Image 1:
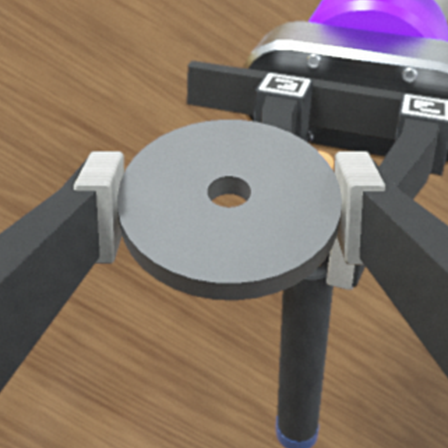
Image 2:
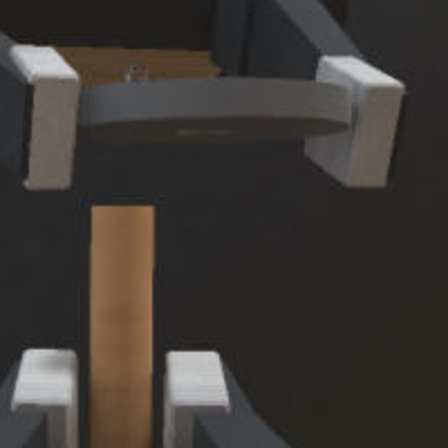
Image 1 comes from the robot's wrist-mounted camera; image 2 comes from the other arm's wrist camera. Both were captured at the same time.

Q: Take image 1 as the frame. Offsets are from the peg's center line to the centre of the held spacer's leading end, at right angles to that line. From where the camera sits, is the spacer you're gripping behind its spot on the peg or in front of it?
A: In front

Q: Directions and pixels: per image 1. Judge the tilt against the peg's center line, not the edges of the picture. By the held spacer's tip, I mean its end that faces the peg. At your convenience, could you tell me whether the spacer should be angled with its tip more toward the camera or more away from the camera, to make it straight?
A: Toward

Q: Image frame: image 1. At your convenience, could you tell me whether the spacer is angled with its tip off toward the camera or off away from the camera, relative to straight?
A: Away

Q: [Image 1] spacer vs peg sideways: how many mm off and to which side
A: 18.4 mm, left

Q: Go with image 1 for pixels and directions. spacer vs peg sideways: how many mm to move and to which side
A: 18.4 mm, right
